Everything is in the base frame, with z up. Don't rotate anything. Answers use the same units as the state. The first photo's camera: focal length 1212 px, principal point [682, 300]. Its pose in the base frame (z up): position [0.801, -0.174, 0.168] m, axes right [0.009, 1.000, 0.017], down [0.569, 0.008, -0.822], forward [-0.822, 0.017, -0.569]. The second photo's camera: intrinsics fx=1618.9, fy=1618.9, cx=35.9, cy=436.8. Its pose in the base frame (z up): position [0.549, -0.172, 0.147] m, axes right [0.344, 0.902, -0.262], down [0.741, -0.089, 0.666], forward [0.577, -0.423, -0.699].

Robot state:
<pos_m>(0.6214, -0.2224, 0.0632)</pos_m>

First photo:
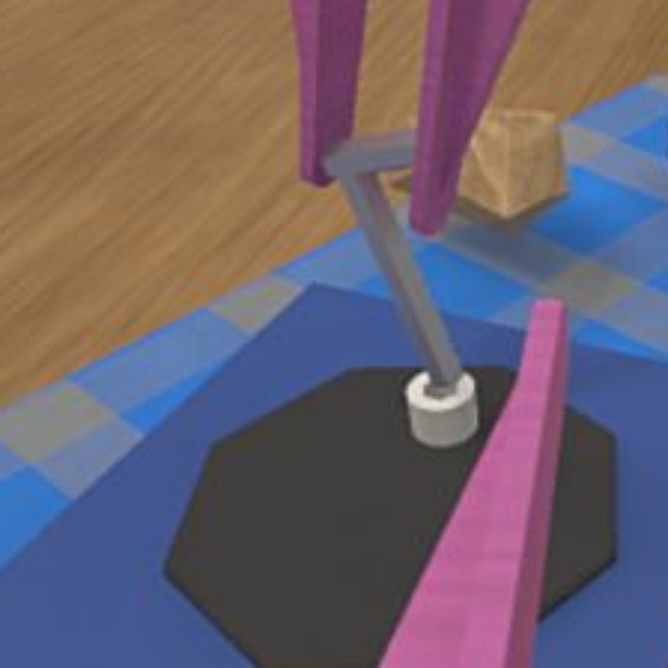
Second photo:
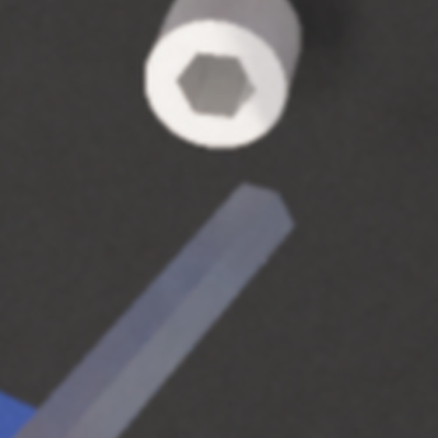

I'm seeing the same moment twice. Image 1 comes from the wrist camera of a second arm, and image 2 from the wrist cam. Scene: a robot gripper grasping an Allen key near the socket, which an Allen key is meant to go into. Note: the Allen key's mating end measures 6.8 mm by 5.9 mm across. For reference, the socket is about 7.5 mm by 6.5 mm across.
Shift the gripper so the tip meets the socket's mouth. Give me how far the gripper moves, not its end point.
(-0.0085, -0.0036, -0.0091)
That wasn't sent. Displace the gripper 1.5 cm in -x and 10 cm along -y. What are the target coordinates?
(0.6064, -0.3224, 0.0632)
